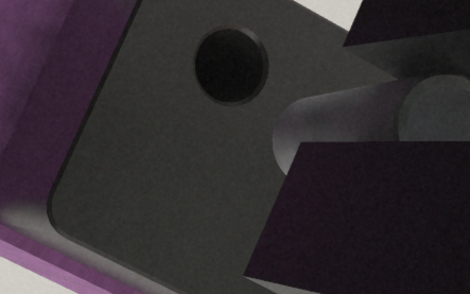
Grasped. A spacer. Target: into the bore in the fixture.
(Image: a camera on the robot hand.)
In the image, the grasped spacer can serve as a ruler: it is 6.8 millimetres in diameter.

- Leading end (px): (315, 142)
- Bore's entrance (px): (231, 65)
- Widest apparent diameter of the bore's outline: 74 px
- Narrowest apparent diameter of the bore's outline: 68 px
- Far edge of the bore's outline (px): (264, 61)
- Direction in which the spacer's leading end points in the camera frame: [-0.15, 0.05, 0.99]
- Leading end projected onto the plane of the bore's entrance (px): (147, 147)
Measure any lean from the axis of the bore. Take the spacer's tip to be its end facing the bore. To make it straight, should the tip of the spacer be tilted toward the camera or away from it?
The tip should be tilted 4.0° toward the camera.
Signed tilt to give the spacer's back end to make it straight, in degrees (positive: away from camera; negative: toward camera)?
+4.0°
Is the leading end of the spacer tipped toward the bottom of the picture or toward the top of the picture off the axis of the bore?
Down
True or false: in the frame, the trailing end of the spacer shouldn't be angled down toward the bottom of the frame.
False
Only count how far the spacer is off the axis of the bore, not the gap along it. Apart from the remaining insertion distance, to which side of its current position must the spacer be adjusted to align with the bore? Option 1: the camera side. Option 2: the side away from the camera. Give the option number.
2
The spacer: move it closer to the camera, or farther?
Farther
